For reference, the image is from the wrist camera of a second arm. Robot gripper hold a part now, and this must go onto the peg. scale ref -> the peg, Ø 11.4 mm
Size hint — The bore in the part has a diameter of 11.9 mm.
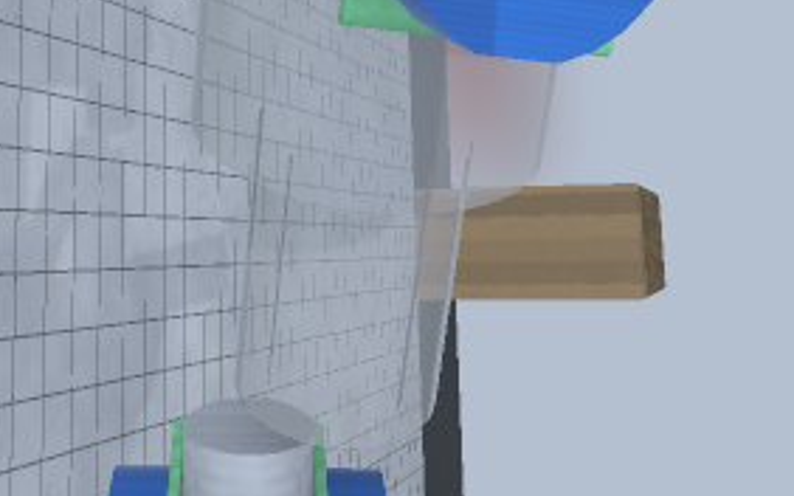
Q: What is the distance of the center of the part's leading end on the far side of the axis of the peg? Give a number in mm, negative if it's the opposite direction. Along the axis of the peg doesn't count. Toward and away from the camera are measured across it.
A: 2
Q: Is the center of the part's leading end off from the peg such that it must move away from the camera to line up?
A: no
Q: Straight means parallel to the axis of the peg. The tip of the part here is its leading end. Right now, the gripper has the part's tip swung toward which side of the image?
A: Left
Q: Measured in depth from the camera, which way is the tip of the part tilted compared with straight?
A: Away from the camera
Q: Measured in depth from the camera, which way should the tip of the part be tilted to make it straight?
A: Toward the camera
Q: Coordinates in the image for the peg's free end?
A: x=249, y=425
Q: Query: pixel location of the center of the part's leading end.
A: x=334, y=386
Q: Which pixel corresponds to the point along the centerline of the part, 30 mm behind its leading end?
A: x=372, y=70
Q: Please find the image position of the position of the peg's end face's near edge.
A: x=246, y=455
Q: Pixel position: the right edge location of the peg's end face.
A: x=315, y=427
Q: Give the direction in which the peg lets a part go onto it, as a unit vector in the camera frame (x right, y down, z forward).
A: [-0.02, 0.99, 0.10]
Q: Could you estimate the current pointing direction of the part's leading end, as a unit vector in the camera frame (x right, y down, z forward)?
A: [-0.09, 0.95, 0.31]
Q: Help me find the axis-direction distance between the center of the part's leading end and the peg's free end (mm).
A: 3 mm
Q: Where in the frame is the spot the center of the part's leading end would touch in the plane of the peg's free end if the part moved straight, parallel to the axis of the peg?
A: x=333, y=417
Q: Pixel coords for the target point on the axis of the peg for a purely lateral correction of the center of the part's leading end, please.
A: x=249, y=393
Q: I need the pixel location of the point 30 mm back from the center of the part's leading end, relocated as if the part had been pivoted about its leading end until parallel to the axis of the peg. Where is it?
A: x=343, y=47
